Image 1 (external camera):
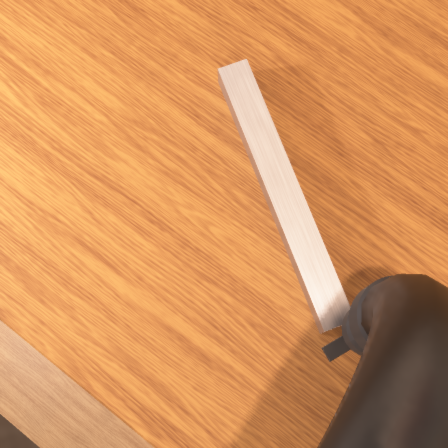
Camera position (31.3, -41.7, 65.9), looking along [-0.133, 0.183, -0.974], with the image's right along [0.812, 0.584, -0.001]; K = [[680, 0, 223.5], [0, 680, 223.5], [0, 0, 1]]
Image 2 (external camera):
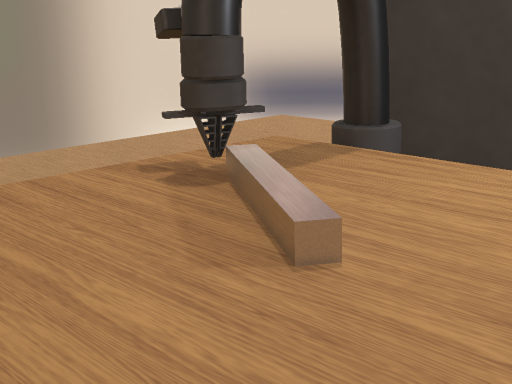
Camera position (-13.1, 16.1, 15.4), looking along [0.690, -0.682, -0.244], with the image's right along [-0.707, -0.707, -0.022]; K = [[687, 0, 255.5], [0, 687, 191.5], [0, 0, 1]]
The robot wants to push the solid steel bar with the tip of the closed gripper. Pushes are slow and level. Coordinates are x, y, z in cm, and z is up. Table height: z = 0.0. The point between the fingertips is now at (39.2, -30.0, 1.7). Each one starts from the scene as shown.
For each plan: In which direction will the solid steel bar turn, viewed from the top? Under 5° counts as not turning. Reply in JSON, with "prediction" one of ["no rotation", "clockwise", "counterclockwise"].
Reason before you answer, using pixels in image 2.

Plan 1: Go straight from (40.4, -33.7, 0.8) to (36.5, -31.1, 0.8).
Center of mass: (270, 191)
Path: (234, 158) to (242, 167)
The line of the push goes through the center of mass.
That leaves almost no lever to turn it.
Answer: {"prediction": "no rotation"}

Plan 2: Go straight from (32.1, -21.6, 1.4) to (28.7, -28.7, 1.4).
Center of mass: (270, 191)
Path: (198, 184) to (282, 176)
Looking along the push, its line passes 5.2 cm left of the center of mass.
Pushing on the left turns it clockwise.
Answer: {"prediction": "clockwise"}

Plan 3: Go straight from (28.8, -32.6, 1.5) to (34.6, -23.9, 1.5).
Center of mass: (270, 191)
Path: (310, 167) to (200, 175)
Looking along the push, its line passes 7.8 cm right of the center of mass.
Pushing on the right turns it counterclockwise.
Answer: {"prediction": "counterclockwise"}

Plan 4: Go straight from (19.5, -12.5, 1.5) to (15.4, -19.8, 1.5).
Center of mass: (270, 191)
Path: (217, 236) to (336, 223)
Looking along the push, its line passes 10.6 cm right of the center of mass.
Pushing on the right turns it counterclockwise.
Answer: {"prediction": "counterclockwise"}

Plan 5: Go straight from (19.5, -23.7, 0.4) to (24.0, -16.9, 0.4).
Center of mass: (270, 191)
Path: (324, 216) to (221, 224)
Looking along the push, its line passes 4.9 cm left of the center of mass.
Pushing on the left turns it clockwise.
Answer: {"prediction": "clockwise"}
